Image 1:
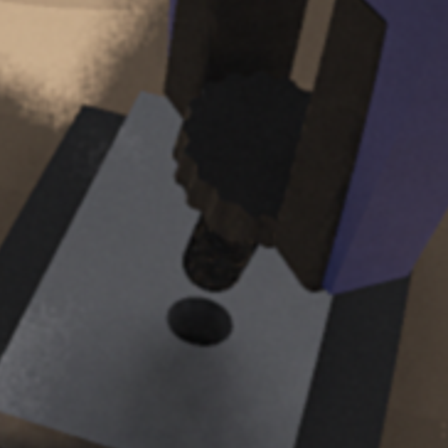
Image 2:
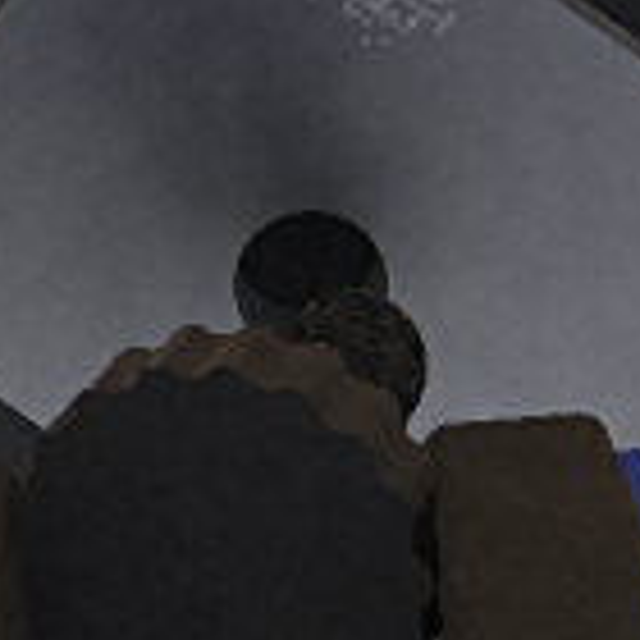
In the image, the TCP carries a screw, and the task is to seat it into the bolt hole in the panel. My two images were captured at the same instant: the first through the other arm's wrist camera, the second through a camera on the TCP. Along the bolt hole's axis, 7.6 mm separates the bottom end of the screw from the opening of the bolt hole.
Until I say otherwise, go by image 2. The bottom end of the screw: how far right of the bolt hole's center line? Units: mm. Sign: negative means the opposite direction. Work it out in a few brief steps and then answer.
Tip at [357, 357], bolt hole at [310, 285]
Gap along the axis ≈ 7.6 mm
Pushed straight in, it lands at [349, 304]
Its miss has a component of 35.3 px right
Scale that way ≈ 17.81 px/mm
Offset = 35.3 / 17.81 = 2.0 mm
Final answer: +2.0
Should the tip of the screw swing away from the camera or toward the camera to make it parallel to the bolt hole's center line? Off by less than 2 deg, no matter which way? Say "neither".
Toward
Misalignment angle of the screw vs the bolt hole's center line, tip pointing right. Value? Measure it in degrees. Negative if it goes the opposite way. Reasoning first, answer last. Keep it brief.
Tip at [357, 357]
20 mm back along its center line: [258, 510]
If it were straight, that would be at [385, 530]
The difference has a component of 123.4 px left
At about 22.02 px/mm, that's 123.4 / 22.02 = 5.6 mm
Its tail end leans asin(5.6 / 20) = 16° that way, so its tip points right
Final answer: +16
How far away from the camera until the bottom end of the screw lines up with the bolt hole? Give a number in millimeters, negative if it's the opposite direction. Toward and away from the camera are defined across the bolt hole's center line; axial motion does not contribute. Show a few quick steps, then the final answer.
Image 2: tip at [357, 357], bolt hole at [310, 285]
Image 1: tip at [211, 266], bolt hole at [199, 321]
Let g be the gap along the axis, d the offset away from image 2's camera, and s the offset to the right in image 2
s ≈ 2.0 mm
In image 2 it looks 4.0 mm out along the axis: 0.36 g + 0.93 d - 0.02 s = 4.0
In image 1 it looks 7.0 mm out along the axis: 0.69 g + 0.45 d + 0.57 s = 7.0
Solving: g = 7.6 mm, d = 1.4 mm
Final answer: -1.4
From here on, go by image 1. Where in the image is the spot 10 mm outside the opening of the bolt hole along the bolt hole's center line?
[212, 266]
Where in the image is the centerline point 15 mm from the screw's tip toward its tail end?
[242, 204]
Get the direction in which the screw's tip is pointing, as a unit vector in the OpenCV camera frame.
[-0.10, 0.36, 0.93]
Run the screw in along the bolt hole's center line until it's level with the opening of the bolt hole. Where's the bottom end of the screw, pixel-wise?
[201, 307]
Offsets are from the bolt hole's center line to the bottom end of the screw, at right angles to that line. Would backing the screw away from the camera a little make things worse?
Yes
